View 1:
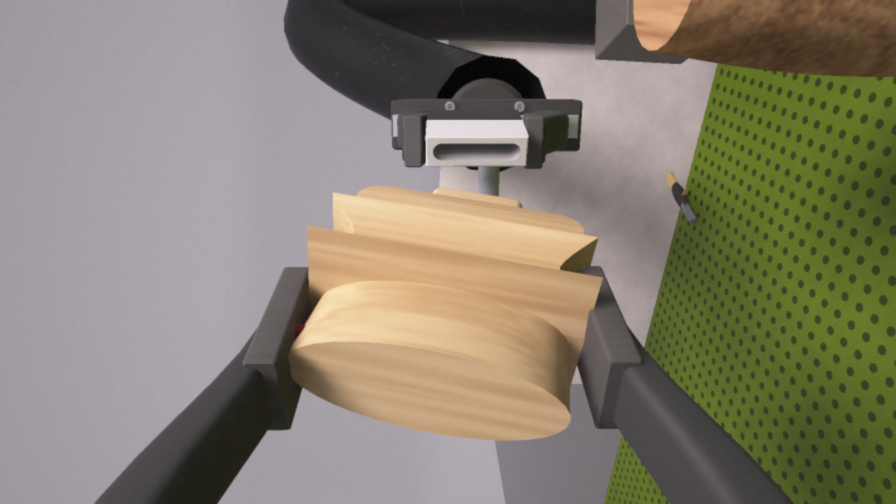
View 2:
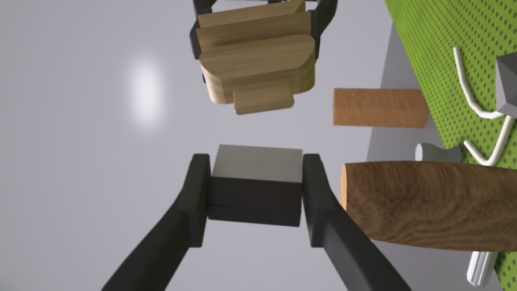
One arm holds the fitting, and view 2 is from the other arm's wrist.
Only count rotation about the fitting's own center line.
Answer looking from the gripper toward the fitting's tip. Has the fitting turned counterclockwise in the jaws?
No
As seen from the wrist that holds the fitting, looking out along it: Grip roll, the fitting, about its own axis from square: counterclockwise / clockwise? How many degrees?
6° clockwise
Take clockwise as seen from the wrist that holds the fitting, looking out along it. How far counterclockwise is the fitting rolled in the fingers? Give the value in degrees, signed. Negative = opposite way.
-6
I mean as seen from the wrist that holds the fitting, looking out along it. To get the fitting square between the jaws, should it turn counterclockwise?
Yes
